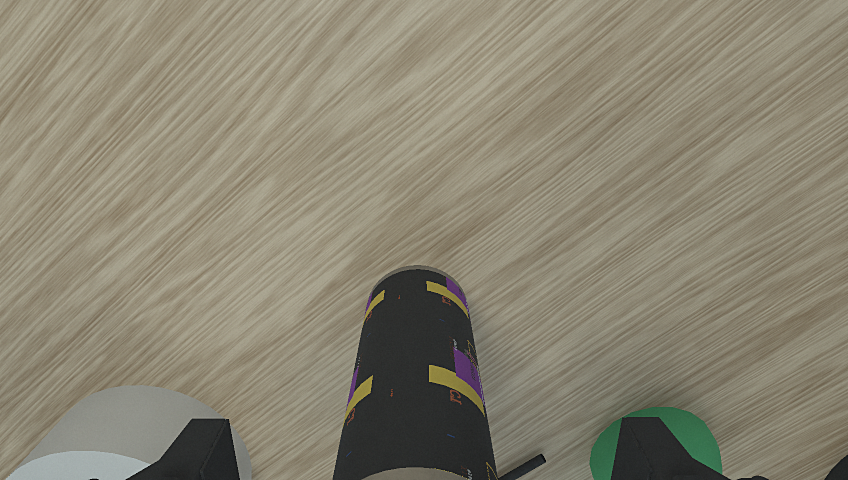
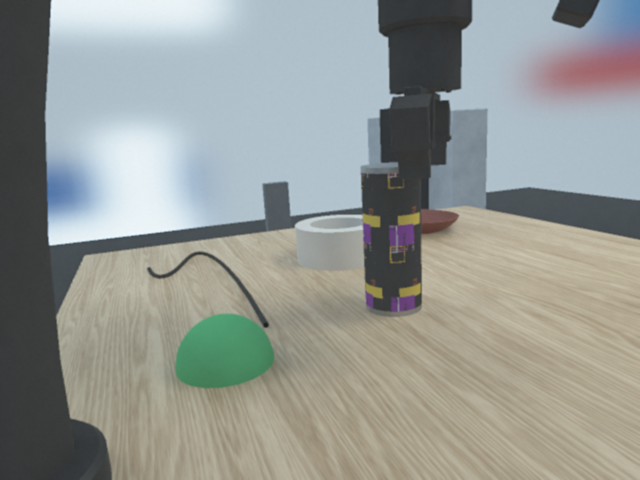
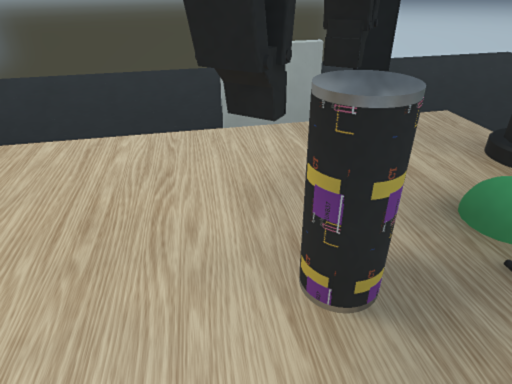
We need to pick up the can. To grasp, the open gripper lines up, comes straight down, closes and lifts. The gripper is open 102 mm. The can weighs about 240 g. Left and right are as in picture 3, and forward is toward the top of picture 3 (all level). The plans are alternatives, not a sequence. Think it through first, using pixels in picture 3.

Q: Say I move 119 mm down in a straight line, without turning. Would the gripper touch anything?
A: Path of the gripper's tip: (308, 84) to (298, 253)
Height above the table: 128 mm to 10 mm
After 55 mm, the body of the gripper hits the can at (319, 75).
Answer: Yes.

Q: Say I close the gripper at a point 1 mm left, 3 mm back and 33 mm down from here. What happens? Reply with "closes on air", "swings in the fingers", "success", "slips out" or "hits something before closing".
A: Open fingertips: (260, 180) and (333, 118)
Their height above the table: 95 mm
Way in: clear.
The fingers overlap it by 39 mm from their tips.
They meet a corner or a slope.
That's too steep for friction to hold.
Answer: slips out

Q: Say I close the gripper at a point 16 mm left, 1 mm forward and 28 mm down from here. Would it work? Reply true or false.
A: Open fingertips: (229, 168) and (312, 109)
Their height above the table: 100 mm
Way in: clear.
Between the pads: nothing. They close 7 mm to the side of it.
Answer: false

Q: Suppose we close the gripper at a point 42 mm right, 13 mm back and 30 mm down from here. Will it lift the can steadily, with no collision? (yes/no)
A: Open fingertips: (358, 184) and (402, 117)
Their height above the table: 99 mm
Way in: clear.
The fingers overlap it by 35 mm from their tips.
Width at the pads: 55 mm
Once gripped, the pads press on it head-on.
Weight: about 240 g
Center of mass: (350, 198), 12 mm horizontally from the middle of where it's gripped
The pads can hold that.
Answer: yes

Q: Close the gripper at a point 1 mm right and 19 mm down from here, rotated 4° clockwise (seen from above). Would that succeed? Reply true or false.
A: Open fingertips: (257, 149) and (343, 97)
Their height above the table: 109 mm
Way in: clear.
The fingers overlap it by 25 mm from their tips.
They meet a corner or a slope.
That's too steep for friction to hold.
Answer: false
